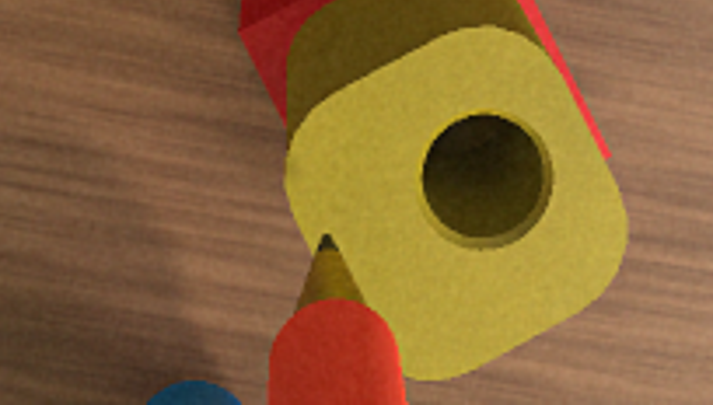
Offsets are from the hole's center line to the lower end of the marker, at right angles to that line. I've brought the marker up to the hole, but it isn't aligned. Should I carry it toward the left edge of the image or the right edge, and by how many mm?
The right edge, 19 mm
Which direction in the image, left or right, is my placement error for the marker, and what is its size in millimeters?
Left, 19 mm
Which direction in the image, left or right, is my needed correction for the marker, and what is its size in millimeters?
Right, 19 mm
